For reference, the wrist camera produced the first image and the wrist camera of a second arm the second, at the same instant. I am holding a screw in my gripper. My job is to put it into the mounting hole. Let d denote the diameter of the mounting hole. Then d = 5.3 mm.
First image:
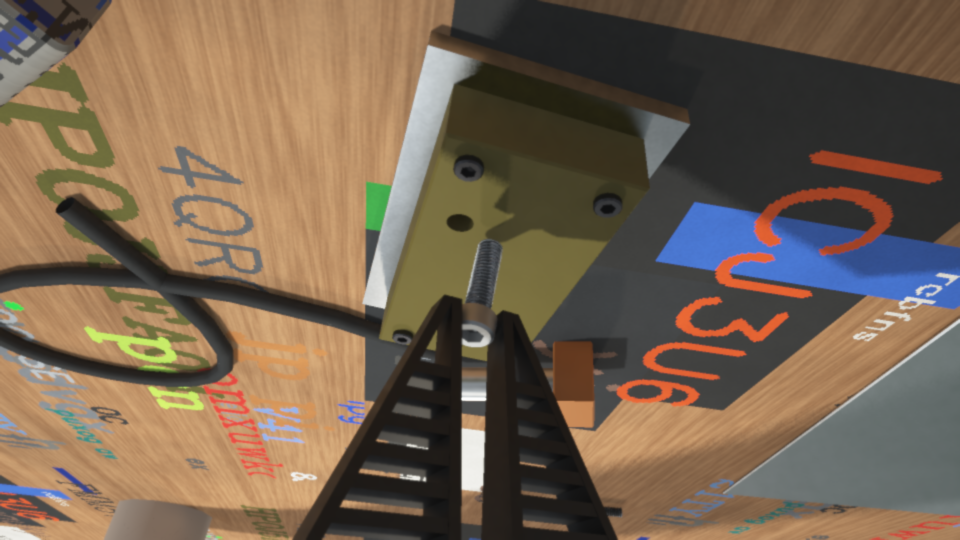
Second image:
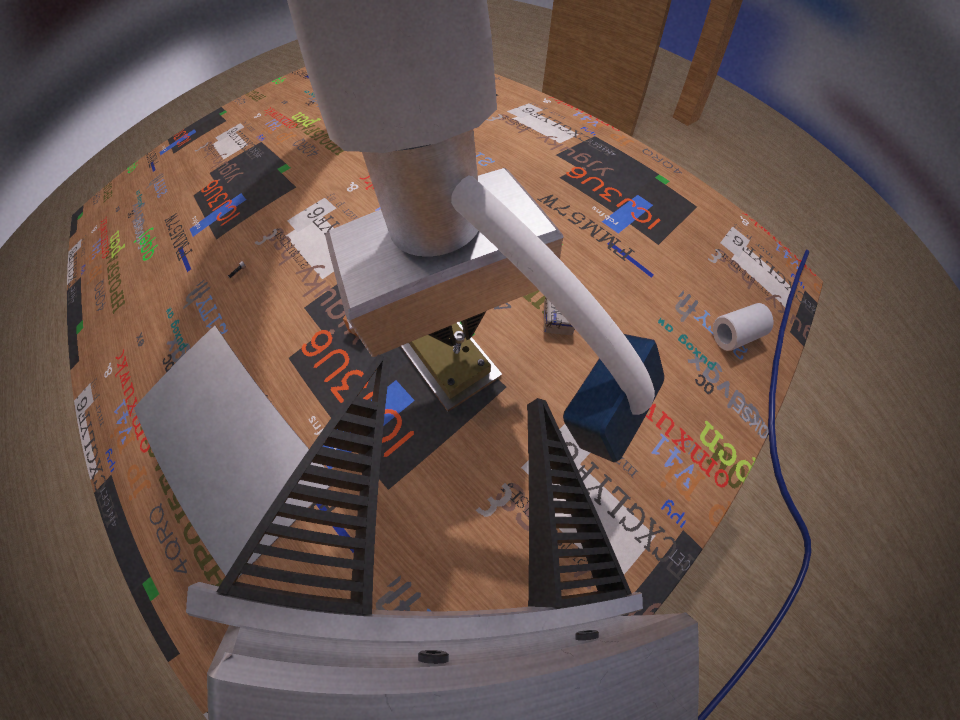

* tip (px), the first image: (490, 247)
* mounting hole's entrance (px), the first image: (460, 223)
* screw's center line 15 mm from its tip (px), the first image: (477, 307)
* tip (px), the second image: (456, 350)
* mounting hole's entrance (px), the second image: (465, 349)
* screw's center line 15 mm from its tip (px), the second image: (458, 340)
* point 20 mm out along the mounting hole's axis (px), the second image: (465, 335)
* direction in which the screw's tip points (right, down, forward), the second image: [-0.14, 0.48, 0.87]
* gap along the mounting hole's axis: 2.5 mm
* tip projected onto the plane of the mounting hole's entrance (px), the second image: (456, 352)
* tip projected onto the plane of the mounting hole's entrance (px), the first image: (491, 237)

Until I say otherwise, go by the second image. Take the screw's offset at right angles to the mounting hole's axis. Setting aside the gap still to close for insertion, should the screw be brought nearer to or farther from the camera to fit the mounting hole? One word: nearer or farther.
farther

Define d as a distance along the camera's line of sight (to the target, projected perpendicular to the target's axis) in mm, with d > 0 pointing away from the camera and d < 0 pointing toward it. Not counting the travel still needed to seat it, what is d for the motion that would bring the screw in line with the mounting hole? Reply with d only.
2.3

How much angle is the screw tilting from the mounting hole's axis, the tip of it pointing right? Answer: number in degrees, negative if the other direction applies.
-7

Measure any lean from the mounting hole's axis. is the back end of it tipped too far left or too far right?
right

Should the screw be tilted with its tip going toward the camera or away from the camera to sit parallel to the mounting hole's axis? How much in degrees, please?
1° away

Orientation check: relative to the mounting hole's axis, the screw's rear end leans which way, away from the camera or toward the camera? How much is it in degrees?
1° away

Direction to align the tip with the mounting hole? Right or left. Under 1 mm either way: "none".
right

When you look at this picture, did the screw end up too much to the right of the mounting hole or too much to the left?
left

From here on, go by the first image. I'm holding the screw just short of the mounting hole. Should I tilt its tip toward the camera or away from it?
Toward the camera.
